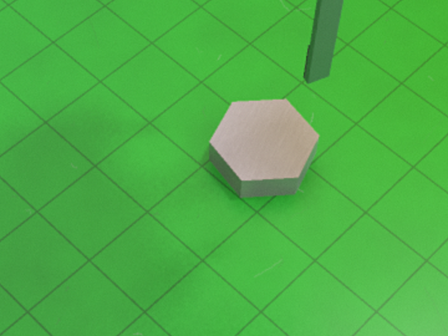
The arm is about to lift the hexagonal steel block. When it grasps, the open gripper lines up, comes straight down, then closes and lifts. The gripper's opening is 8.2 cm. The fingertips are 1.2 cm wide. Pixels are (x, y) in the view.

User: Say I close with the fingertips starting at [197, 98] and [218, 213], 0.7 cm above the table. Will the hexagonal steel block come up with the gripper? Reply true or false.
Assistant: false
